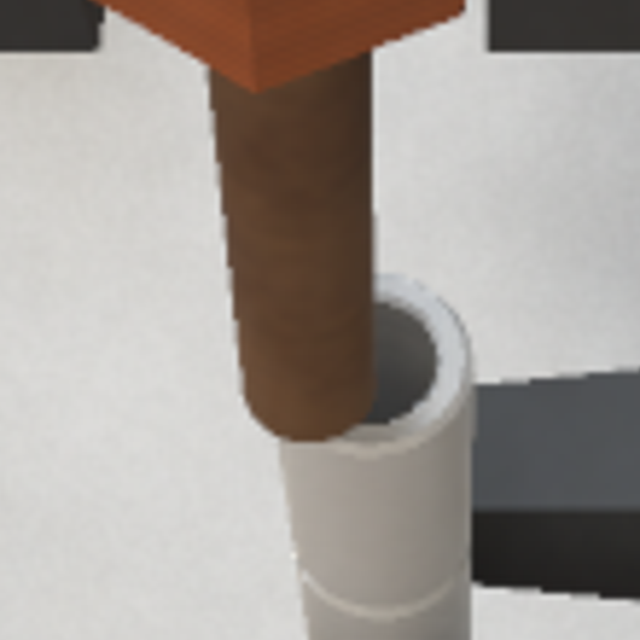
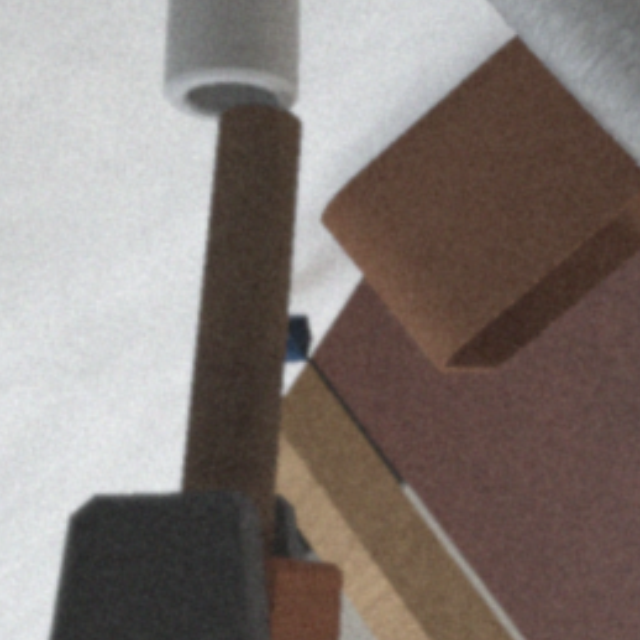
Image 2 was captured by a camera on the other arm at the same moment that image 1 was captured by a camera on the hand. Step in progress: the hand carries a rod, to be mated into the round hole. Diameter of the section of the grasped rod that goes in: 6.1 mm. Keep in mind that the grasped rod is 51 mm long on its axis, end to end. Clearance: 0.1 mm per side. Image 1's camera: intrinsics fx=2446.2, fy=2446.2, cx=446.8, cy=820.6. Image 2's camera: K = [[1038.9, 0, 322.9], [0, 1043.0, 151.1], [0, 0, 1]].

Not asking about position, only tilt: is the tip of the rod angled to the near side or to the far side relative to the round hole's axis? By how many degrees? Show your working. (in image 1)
Tip at (309, 388)
20 mm back along its center line: (291, 103)
If it were straight, that would be at (278, 131)
The difference has a component of 27.8 px to the far side
At about 22.49 px/mm, that's 27.8 / 22.49 = 1.2 mm
Its back end leans asin(1.2 / 20) = 3° that way, so its tip points to the near side
So: Near side, 3°

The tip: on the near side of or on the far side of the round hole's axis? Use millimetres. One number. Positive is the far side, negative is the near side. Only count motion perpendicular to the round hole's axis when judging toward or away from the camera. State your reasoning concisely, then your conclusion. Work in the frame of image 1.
Image 1: tip at (309, 388), round hole at (369, 358)
Image 2: tip at (261, 118), round hole at (231, 101)
Let g be the gap along the axis, d the offset away from image 1's camera, and s the offset to the right in image 1
s ≈ -2.8 mm
In image 1 it looks -1.2 mm out along the axis: 0.49 g + 0.87 d + 0.02 s = -1.2
In image 2 it looks 1.2 mm out along the axis: 0.93 g + 0.1 d - 0.36 s = 1.2
Solving: g = 0.4 mm, d = -1.5 mm
So: -1.5

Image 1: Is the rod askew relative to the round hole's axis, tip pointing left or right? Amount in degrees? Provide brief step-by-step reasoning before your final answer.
Tip at (309, 388)
20 mm back along its center line: (291, 103)
If it were straight, that would be at (278, 131)
The difference has a component of 15.7 px right
At about 26.34 px/mm, that's 15.7 / 26.34 = 0.6 mm
Its back end leans asin(0.6 / 20) = 2° that way, so its tip points left
So: Left, 2°

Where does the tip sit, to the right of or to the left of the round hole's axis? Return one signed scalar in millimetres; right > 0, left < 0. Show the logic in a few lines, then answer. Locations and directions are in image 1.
Tip at (309, 388), round hole at (369, 358)
Gap along the axis ≈ 0.3 mm
Pushed straight in, it lands at (310, 392)
Its miss has a component of 62.0 px left
Scale that way ≈ 21.8 px/mm
Offset = 62.0 / 21.8 = 2.8 mm
So: -2.8
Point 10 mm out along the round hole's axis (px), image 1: (360, 240)
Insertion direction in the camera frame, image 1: [0.01, 0.32, 0.95]
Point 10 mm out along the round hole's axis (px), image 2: (227, 240)
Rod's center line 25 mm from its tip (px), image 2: (228, 480)
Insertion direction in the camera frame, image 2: [0.00, -0.94, 0.33]
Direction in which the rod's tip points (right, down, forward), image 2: [0.06, -0.94, 0.34]
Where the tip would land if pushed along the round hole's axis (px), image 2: (261, 114)

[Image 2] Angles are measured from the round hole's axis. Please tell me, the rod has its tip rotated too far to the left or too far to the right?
Too far to the right.
